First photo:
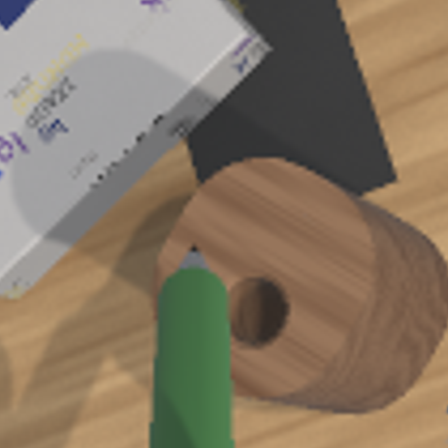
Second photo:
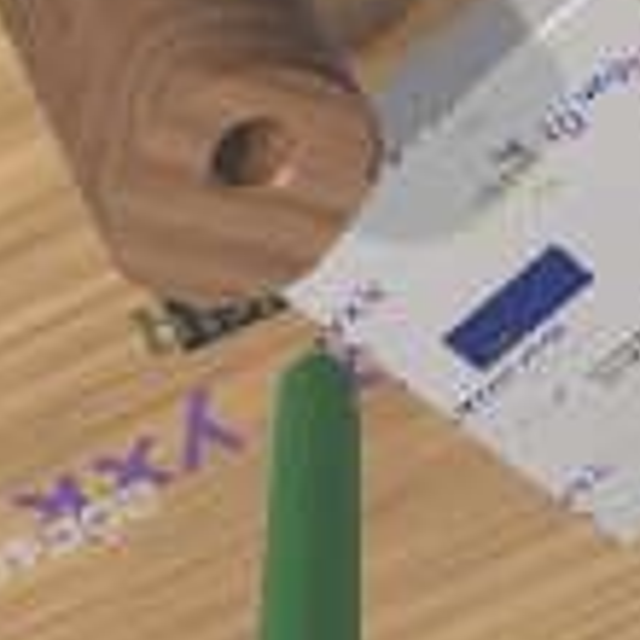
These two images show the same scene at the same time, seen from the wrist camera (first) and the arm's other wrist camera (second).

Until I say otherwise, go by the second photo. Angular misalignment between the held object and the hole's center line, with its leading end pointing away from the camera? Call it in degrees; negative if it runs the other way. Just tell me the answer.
+33.2

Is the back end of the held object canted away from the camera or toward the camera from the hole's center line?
Toward

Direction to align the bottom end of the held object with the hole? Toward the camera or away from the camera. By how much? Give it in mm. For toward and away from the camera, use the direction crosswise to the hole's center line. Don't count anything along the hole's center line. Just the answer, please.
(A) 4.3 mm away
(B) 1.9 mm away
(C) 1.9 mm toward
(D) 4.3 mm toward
D

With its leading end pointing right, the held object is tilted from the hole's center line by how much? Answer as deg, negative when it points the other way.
+8.0
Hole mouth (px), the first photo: (251, 310)
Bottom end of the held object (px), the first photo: (194, 248)
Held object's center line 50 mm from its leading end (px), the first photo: (191, 426)
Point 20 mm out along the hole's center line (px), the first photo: (191, 292)
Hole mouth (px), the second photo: (256, 157)
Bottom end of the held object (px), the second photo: (320, 339)
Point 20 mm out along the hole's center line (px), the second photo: (325, 292)
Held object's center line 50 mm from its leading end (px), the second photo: (313, 523)
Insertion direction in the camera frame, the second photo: [-0.36, -0.79, 0.50]
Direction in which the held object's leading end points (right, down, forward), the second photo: [-0.02, -0.49, 0.87]
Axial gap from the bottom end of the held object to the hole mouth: 21.2 mm
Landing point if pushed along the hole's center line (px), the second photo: (248, 198)
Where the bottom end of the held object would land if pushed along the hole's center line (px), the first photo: (257, 270)

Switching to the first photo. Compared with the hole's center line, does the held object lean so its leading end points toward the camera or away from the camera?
Away

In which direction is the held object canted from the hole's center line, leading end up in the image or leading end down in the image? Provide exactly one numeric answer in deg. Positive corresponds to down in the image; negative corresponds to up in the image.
-18.6

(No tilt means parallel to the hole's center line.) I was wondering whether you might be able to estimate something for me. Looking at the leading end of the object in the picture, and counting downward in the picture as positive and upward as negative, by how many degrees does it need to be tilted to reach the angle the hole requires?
+18.6°
